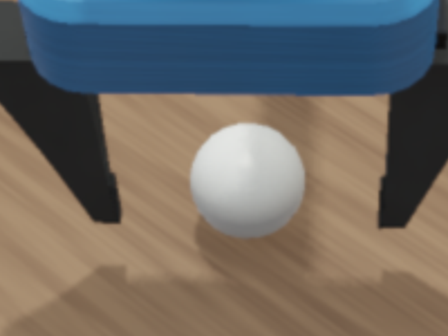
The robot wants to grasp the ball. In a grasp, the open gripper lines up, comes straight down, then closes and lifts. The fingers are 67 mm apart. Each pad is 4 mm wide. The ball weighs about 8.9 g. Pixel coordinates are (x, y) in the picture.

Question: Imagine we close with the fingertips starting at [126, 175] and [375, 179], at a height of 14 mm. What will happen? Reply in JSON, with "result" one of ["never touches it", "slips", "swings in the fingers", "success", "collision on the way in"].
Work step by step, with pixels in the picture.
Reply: Way in: clear.
The fingers overlap it by 16 mm from their tips.
Width at the pads: 29 mm
Once gripped, the pads press on it head-on.
Weight: about 8.9 g
Center of mass: [247, 181], 2 mm horizontally from the middle of where it's gripped
The pads can hold that.
Answer: {"result": "success"}
